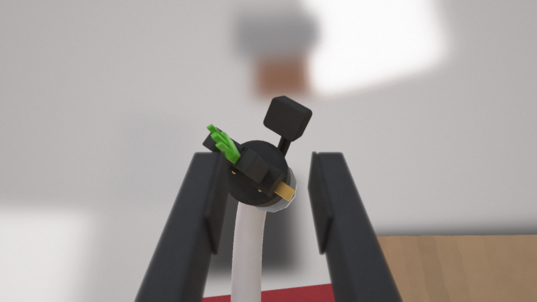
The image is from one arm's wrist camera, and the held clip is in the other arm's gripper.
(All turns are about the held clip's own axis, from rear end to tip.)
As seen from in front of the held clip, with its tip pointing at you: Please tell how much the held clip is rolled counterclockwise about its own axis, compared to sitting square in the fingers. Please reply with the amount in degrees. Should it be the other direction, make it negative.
-26
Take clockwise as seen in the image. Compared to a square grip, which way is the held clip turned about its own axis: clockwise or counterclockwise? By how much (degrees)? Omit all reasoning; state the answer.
clockwise, 26°
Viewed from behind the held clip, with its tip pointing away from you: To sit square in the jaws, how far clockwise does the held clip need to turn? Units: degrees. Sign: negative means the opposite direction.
26
